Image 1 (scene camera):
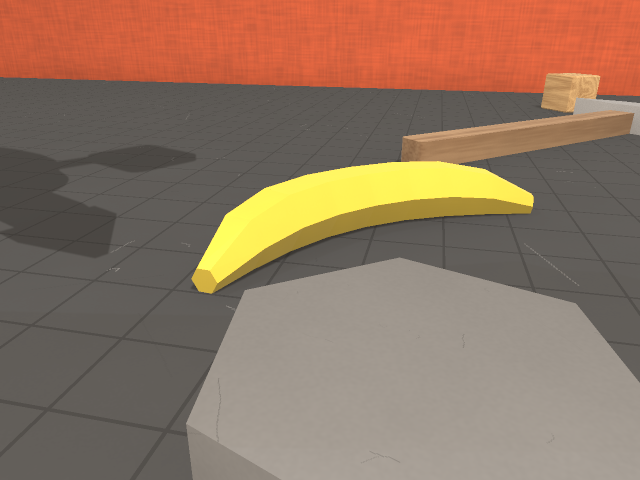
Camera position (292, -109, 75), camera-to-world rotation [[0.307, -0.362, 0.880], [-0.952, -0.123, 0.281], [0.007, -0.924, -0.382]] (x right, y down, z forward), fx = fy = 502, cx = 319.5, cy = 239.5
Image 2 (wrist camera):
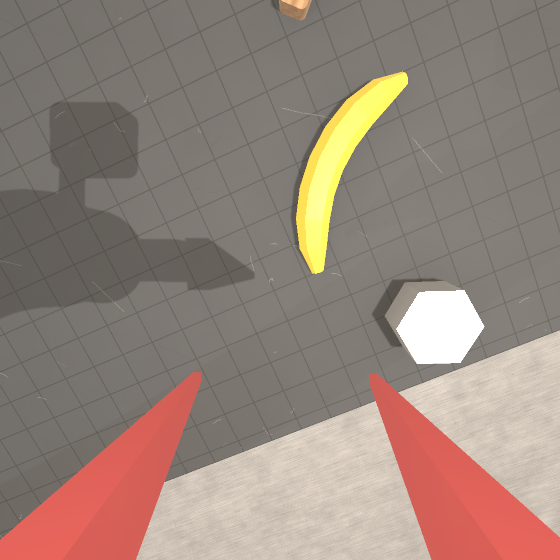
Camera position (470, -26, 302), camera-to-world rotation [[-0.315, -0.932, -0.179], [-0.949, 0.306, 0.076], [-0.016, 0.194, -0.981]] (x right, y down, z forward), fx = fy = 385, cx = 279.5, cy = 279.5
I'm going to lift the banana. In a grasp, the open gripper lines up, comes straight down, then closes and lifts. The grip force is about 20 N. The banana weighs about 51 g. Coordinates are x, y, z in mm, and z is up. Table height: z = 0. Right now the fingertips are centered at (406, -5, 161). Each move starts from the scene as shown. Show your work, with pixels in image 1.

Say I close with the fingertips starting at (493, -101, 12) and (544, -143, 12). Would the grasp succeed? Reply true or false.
Open fingertips: (454, 202) and (552, 179)
Their height above the table: 12 mm
Way in: clear.
The fingers overlap it by 3 mm from their tips.
They meet a corner or a slope.
That's too steep for friction to hold.
Answer: false

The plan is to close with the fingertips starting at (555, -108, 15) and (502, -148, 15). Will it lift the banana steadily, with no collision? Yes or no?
Open fingertips: (477, 160) and (577, 198)
Their height above the table: 15 mm
Way in: clear.
Between the pads: nothing. They close 4 mm short of it.
Answer: No
